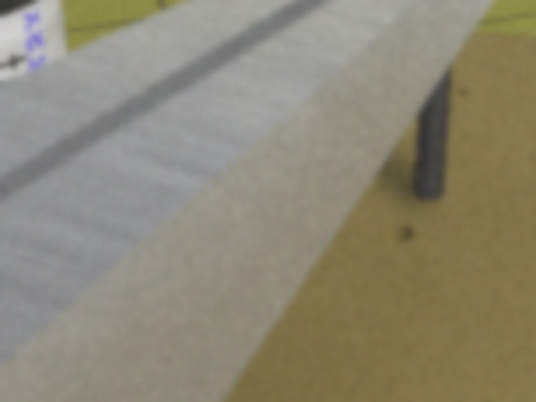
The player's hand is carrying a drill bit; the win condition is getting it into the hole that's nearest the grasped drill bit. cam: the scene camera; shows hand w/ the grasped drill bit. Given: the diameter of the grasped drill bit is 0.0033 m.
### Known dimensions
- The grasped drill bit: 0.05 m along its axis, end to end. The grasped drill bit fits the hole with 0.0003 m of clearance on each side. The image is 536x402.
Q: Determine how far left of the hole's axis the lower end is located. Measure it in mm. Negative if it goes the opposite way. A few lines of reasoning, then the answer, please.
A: Lower end at (428, 196), hole at (395, 234)
Gap along the axis ≈ 1.5 mm
Pushed straight in, it lands at (428, 209)
Its miss has a component of 34.3 px right
Scale that way ≈ 9.74 px/mm
Offset = 34.3 / 9.74 = 3.5 mm
Answer: -3.5
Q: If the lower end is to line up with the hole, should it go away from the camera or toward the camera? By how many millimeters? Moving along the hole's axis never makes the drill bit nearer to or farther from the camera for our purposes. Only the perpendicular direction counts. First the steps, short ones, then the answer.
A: Lower end at (428, 196), hole at (395, 234)
Gap along the axis ≈ 1.5 mm
Pushed straight in, it lands at (428, 209)
Its miss has a component of 22.9 px away from the camera
Scale that way ≈ 4.96 px/mm
Offset = 22.9 / 4.96 = 4.6 mm
Answer: 4.6 mm toward
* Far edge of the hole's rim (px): (395, 224)
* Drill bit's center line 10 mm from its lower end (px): (433, 105)
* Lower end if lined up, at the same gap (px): (394, 221)
